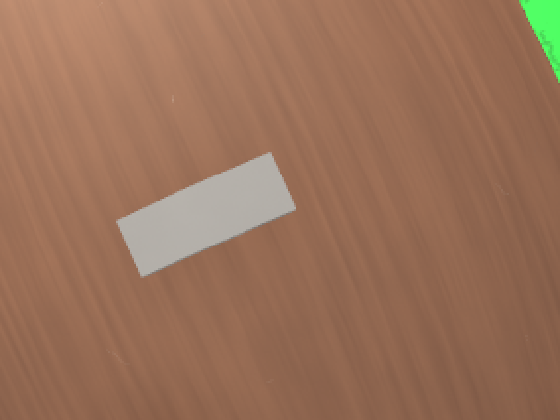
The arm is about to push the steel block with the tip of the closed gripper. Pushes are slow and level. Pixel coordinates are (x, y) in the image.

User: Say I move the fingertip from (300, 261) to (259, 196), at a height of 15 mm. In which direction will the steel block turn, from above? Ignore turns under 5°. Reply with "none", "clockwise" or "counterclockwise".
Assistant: counterclockwise
